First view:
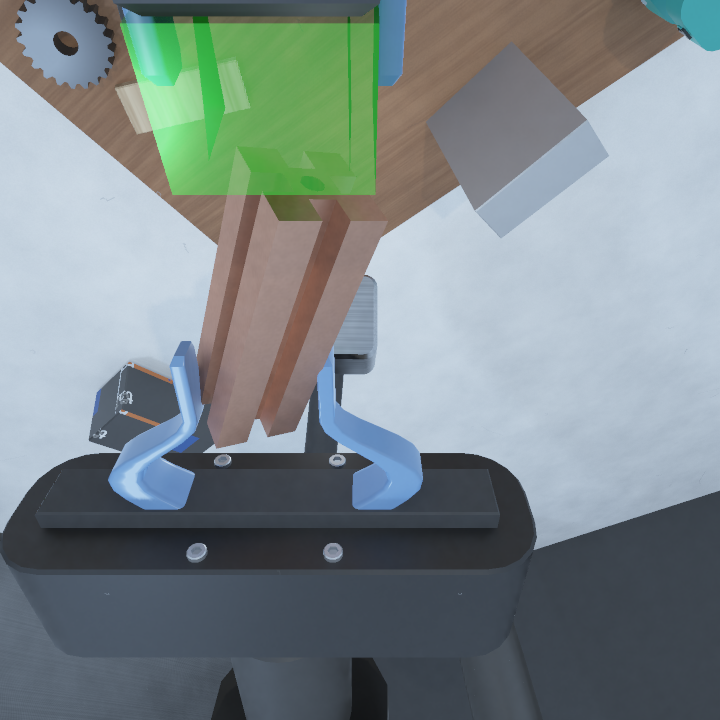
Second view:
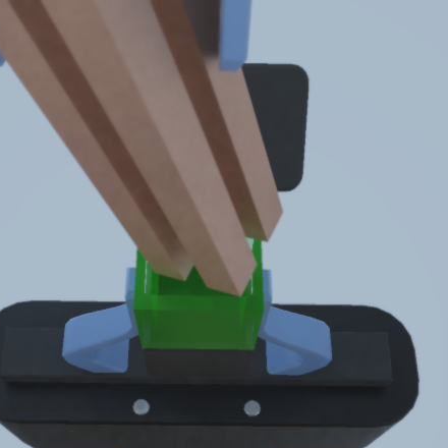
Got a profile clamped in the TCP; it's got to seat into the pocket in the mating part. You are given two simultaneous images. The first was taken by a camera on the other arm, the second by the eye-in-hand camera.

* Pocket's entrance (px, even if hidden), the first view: [282, 141]
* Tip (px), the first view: [312, 183]
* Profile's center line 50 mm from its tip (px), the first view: [254, 371]
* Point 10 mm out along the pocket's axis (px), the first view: [289, 198]
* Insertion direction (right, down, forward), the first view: [0.00, -0.63, -0.78]
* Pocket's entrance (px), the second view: [199, 253]
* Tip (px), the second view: [218, 242]
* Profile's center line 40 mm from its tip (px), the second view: [135, 71]
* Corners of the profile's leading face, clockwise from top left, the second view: [198, 195], [283, 211], [240, 296], [154, 272]
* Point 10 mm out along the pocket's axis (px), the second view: [199, 226]
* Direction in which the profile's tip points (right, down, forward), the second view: [0.31, 0.40, 0.86]
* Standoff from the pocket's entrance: 9.4 mm
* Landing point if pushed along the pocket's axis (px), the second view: [216, 267]
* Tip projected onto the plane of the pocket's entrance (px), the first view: [308, 130]
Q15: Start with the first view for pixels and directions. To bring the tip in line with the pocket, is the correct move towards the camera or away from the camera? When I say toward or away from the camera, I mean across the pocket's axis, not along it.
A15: Towards
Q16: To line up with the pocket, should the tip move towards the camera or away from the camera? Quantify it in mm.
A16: Towards, 2.8 mm
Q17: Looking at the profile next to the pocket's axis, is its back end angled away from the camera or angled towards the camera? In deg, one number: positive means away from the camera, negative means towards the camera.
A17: -2
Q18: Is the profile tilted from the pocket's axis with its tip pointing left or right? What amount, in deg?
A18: Right, 19°
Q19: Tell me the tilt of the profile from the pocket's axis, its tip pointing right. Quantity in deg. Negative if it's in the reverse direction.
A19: +19
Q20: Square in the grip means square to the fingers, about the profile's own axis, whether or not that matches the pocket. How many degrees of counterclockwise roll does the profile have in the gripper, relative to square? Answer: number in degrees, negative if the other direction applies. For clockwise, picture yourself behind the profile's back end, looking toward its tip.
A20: -27
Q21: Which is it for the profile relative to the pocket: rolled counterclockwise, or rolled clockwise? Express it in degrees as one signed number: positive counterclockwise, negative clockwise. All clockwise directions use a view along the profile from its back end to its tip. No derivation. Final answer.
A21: -26
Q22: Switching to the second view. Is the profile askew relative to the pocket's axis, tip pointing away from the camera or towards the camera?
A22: Towards
